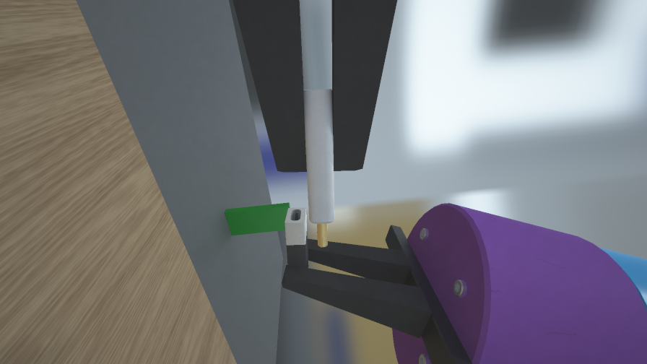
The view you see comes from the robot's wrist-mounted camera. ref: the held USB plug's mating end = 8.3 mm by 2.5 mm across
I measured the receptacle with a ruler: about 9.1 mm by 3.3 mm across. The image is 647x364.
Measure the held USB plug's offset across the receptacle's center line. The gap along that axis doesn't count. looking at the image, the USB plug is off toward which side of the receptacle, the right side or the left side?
the right side
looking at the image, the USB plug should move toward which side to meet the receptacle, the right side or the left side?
the left side
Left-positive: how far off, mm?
-7 mm
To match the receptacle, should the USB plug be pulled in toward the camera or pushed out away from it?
Pushed out
